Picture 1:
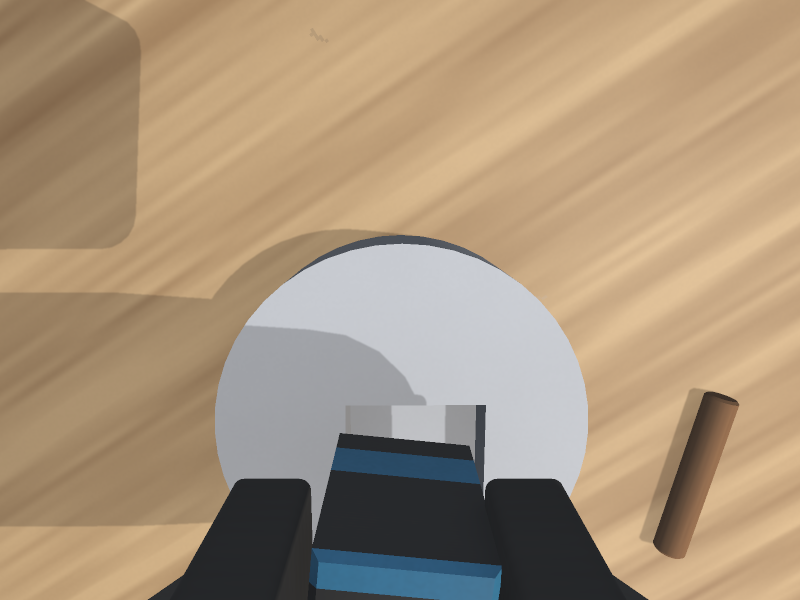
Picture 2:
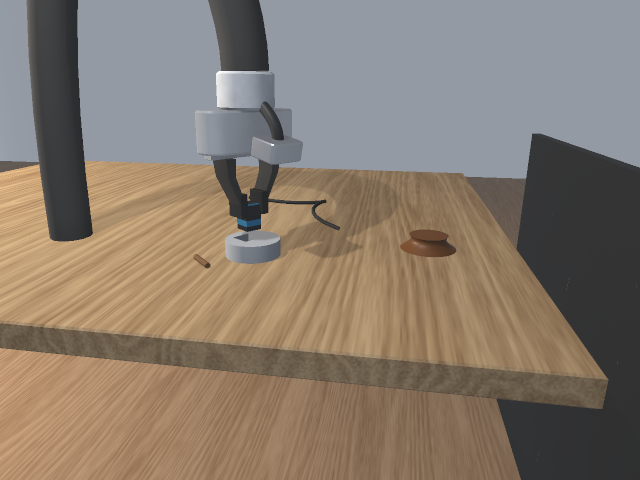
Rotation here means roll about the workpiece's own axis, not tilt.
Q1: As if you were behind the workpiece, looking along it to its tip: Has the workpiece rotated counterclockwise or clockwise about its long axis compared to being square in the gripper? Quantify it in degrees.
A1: Clockwise, 5.9°
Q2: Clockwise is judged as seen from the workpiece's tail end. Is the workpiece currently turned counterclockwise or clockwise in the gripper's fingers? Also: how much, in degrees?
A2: Clockwise, 5.9°
